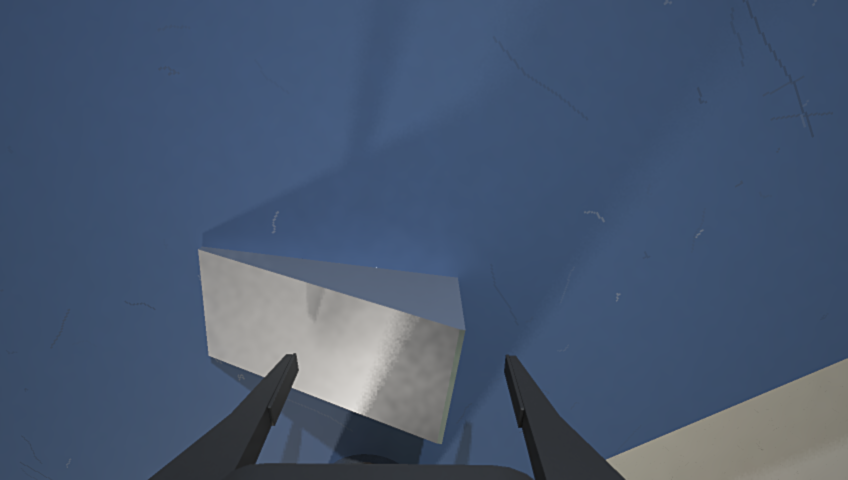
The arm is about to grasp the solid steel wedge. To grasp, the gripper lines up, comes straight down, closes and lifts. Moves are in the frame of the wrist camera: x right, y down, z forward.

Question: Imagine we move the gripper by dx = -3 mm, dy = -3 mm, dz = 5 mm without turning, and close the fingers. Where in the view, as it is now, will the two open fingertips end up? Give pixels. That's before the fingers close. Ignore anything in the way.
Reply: (295, 350) and (495, 351)

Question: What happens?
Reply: It slips out of the fingers as they lift.
